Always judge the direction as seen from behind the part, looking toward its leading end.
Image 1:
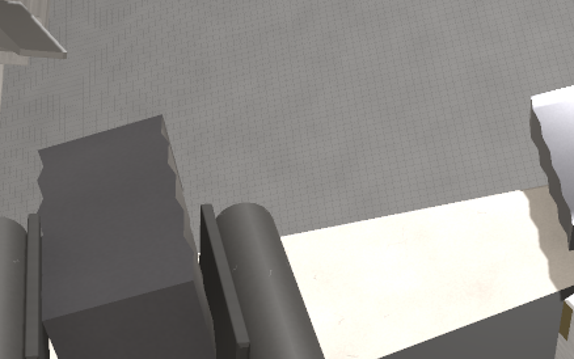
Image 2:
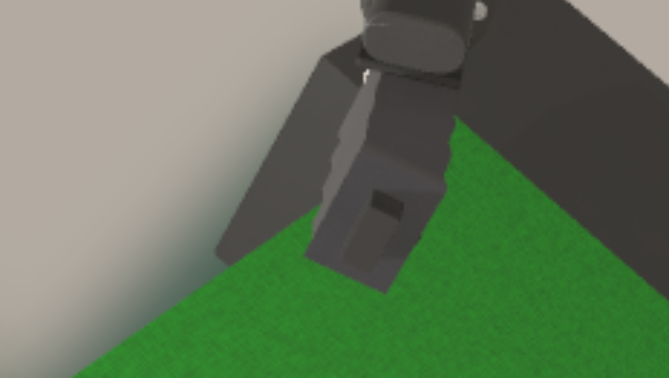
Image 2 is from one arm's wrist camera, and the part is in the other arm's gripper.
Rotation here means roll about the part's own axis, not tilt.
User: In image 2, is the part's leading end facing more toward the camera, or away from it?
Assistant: Toward
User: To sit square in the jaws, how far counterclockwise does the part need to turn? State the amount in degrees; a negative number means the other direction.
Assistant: -14
